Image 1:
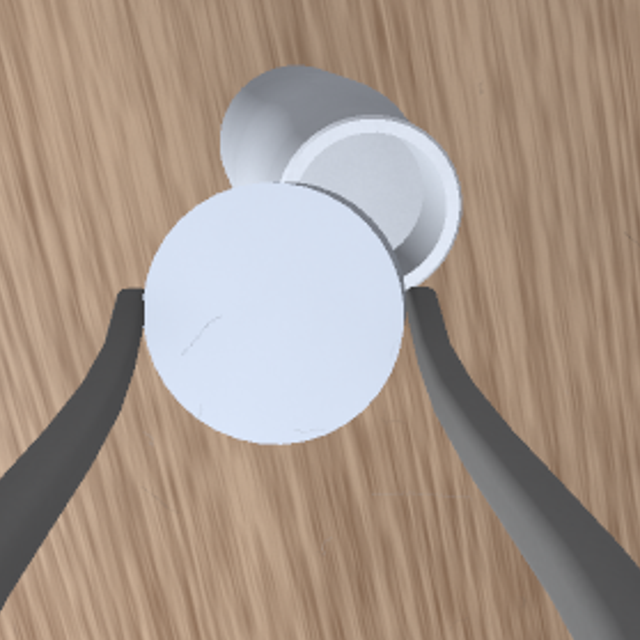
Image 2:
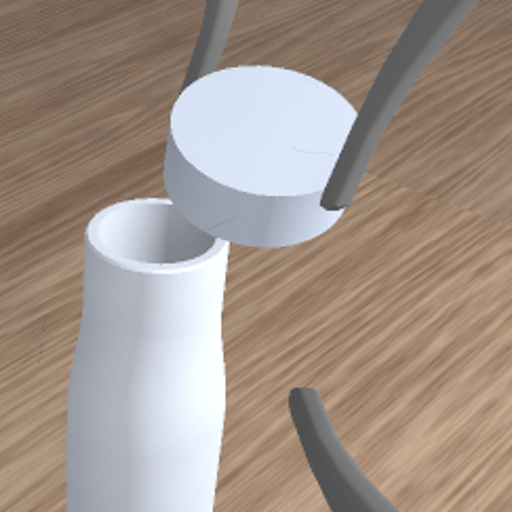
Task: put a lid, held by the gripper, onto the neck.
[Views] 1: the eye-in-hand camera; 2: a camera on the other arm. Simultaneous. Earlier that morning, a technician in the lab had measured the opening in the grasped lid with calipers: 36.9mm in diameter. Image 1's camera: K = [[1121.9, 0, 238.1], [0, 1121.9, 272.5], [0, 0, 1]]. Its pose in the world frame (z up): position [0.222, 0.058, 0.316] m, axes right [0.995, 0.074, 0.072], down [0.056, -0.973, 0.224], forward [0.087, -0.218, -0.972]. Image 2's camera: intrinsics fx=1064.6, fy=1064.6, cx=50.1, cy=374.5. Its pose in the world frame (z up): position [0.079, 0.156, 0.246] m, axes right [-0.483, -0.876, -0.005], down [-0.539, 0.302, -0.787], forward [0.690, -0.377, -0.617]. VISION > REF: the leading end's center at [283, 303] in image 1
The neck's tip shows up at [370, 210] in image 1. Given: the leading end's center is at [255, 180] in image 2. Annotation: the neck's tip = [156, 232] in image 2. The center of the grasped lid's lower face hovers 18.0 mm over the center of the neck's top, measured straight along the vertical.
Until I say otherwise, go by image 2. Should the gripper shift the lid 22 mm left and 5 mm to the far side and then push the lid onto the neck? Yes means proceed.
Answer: No. Swing the lid's rear end 3.6° left and 15.6° to the far side, pivoting on its leading end. Then make that move, and slide it straight on.
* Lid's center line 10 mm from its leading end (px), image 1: [275, 310]
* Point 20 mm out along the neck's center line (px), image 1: [392, 230]
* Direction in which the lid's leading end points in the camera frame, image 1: [0.17, -0.09, 0.98]
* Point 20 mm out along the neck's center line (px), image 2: [161, 156]
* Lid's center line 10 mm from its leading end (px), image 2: [262, 146]
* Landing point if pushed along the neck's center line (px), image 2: [246, 249]
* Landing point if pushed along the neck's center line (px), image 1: [272, 279]
